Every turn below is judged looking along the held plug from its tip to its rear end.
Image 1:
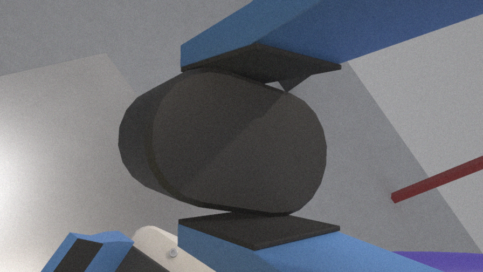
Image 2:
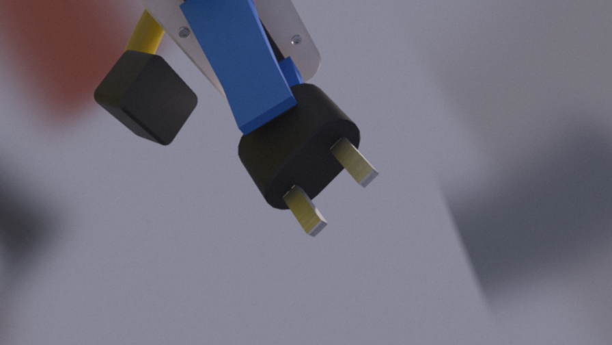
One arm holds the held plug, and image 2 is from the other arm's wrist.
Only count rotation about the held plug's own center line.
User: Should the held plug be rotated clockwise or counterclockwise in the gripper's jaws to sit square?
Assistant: Clockwise
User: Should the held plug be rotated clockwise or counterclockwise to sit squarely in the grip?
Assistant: Clockwise
